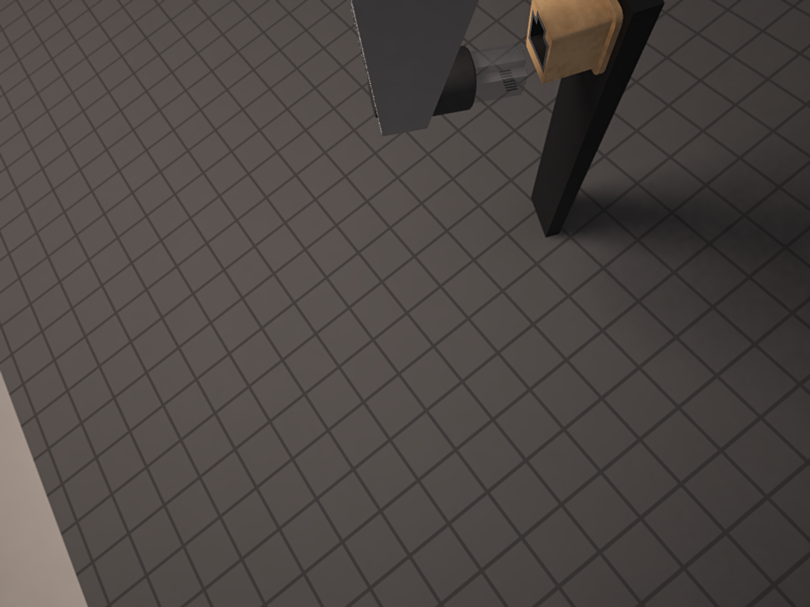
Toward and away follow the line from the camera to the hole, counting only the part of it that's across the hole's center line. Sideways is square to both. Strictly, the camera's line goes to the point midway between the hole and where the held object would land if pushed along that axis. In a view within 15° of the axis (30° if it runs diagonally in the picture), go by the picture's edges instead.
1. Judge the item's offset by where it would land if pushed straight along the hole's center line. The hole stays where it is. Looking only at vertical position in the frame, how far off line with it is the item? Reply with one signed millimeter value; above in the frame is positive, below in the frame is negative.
-5 mm
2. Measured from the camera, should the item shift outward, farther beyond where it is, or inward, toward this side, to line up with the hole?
Outward
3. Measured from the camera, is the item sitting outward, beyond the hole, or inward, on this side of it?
Inward
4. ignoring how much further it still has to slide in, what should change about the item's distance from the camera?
make it farther
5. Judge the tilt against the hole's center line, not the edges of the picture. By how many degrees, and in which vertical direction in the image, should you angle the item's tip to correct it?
6.9° up
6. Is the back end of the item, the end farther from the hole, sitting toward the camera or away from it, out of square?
Toward the camera
